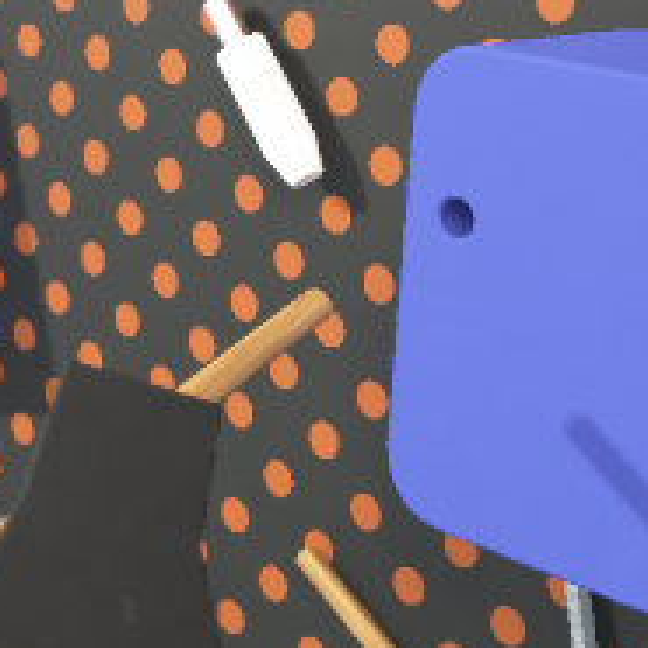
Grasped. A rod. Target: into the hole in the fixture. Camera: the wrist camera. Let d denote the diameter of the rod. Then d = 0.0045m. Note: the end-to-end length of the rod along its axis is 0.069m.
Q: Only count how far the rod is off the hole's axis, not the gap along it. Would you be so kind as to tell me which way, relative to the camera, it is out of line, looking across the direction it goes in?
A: Away from the camera
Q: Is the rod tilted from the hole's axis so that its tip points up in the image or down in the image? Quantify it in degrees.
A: 15° up
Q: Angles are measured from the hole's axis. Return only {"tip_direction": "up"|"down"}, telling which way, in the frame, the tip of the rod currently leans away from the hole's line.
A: {"tip_direction": "up"}
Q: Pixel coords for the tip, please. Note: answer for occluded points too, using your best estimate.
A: (318, 303)
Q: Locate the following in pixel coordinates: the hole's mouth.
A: (455, 219)
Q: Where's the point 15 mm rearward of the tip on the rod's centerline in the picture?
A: (252, 355)
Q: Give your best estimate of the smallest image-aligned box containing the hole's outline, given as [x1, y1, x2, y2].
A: [438, 199, 471, 239]
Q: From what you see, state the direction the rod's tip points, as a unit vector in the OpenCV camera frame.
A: [0.51, -0.34, 0.79]
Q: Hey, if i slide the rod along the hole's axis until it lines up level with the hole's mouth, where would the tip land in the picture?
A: (420, 275)
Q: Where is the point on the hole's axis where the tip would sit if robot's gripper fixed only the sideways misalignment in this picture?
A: (354, 244)
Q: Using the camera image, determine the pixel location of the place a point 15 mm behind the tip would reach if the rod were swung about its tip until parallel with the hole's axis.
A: (239, 326)
